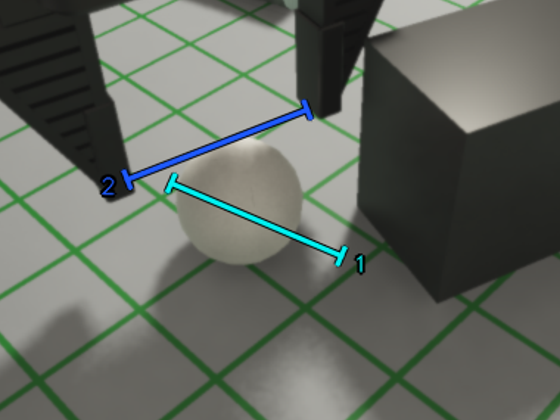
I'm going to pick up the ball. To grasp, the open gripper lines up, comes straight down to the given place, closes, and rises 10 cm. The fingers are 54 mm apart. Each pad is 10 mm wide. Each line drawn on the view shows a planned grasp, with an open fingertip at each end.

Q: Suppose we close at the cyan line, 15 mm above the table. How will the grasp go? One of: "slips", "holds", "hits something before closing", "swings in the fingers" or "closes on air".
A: holds
